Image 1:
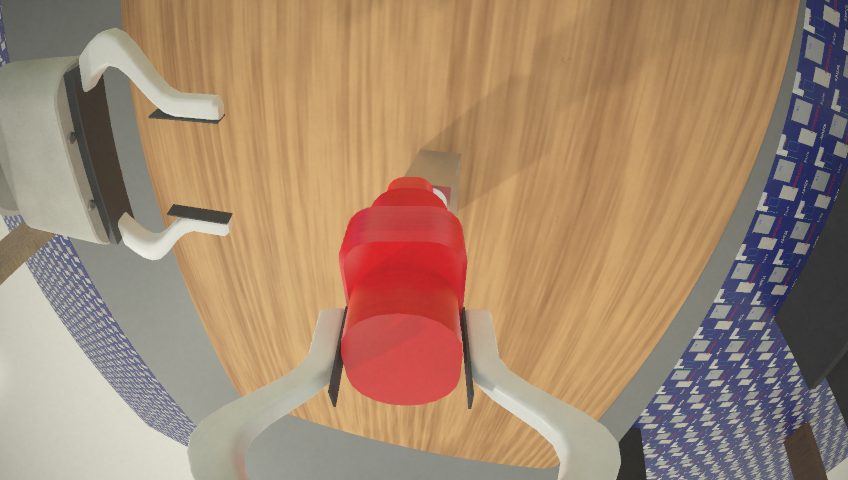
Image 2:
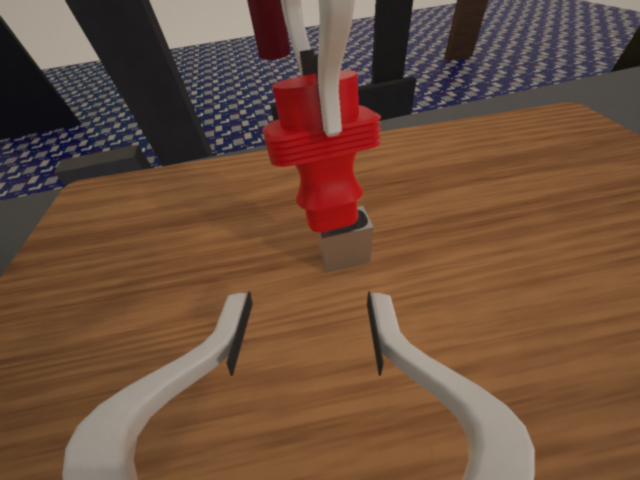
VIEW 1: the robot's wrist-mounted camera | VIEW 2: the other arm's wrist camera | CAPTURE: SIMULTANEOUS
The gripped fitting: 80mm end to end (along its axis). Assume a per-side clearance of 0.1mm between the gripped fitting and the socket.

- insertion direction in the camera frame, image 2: [0.07, 0.65, 0.76]

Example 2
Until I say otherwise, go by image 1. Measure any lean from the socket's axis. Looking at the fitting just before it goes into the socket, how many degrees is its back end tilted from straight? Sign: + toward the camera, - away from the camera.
+4°
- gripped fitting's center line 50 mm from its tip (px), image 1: (406, 289)
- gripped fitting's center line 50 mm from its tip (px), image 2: (322, 143)
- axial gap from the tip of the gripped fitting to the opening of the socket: 7.5 mm
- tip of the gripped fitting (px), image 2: (332, 221)
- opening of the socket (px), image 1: (424, 219)

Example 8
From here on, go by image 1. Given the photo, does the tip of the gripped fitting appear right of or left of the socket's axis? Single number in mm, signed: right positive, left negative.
-7.2
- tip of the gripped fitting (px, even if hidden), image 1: (410, 209)
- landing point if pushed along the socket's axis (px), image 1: (414, 201)

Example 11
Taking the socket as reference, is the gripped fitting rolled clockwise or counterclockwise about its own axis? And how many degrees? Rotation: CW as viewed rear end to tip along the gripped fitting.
counterclockwise, 1 degree

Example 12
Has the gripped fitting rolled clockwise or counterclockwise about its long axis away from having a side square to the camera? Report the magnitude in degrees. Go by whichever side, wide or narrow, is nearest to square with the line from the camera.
counterclockwise, 4 degrees
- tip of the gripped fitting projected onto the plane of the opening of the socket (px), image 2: (333, 229)
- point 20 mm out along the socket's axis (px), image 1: (415, 244)
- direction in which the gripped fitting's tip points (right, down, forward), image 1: [0.00, -0.57, 0.82]

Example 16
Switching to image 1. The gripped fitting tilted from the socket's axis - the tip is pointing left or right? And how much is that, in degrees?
left, 11 degrees
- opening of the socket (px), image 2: (343, 221)

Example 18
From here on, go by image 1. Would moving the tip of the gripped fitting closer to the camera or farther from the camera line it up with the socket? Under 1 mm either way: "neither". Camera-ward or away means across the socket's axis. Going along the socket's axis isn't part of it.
farther

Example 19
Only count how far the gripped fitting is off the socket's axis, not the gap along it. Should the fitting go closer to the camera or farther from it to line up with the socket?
Farther
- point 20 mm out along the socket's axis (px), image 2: (342, 198)

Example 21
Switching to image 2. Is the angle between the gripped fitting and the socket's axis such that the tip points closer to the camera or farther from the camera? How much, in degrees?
closer, 11 degrees

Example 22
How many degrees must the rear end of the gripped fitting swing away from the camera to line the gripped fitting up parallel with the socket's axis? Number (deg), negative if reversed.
-11
